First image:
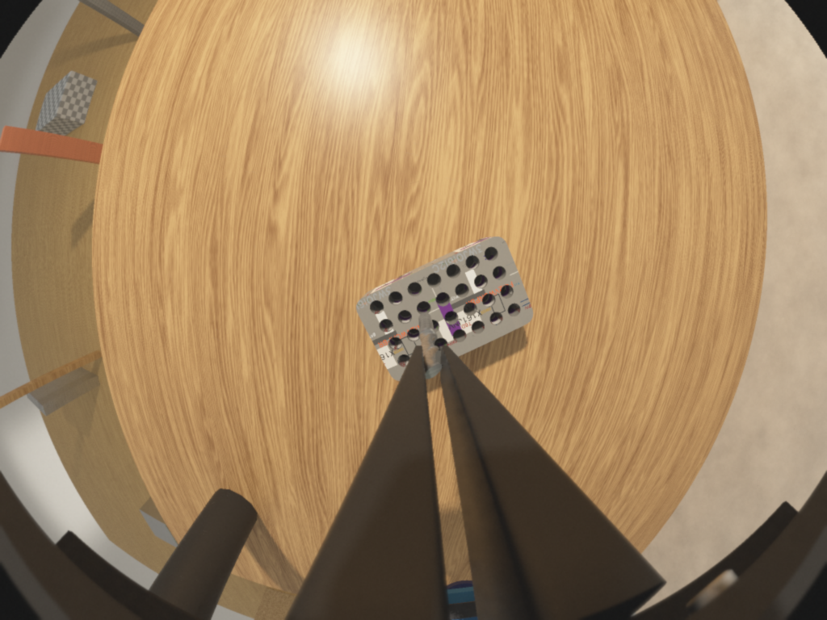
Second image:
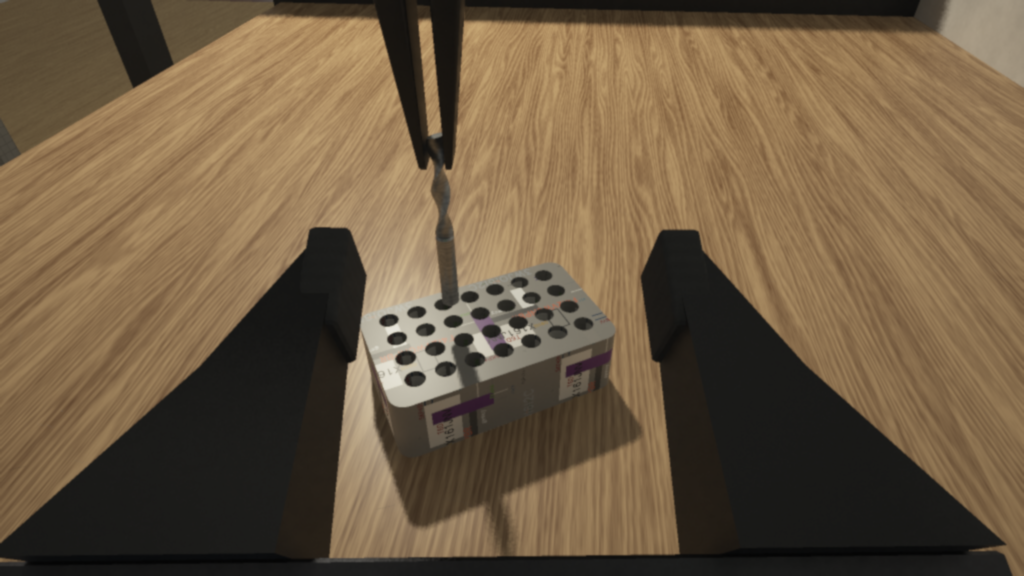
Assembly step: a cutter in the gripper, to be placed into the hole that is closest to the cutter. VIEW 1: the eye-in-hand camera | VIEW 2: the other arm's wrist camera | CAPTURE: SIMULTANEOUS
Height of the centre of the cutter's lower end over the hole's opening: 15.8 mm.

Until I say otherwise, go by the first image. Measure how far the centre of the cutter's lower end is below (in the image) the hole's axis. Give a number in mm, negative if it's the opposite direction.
3.4
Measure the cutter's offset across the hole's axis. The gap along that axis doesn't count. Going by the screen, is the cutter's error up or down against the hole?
The error is down on the screen.
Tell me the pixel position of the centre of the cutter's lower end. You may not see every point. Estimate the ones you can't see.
[424, 318]
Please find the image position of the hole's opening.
[423, 308]
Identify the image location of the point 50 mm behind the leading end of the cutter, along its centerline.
[428, 343]
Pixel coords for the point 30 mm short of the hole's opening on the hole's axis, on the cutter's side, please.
[425, 318]
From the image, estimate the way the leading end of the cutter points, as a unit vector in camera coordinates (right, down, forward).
[0.00, -0.21, 0.98]
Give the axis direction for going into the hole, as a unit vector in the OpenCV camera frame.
[0.00, -0.21, 0.98]
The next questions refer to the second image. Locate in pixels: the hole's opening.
[453, 321]
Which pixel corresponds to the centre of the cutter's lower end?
[450, 301]
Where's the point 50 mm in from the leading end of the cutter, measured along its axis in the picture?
[442, 209]
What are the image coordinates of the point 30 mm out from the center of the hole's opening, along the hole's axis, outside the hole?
[448, 272]
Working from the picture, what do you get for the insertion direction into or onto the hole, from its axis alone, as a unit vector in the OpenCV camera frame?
[0.01, 0.78, 0.62]
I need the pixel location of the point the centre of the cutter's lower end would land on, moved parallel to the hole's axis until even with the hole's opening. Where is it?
[453, 326]
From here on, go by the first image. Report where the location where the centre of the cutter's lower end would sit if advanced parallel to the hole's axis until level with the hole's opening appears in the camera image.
[424, 313]
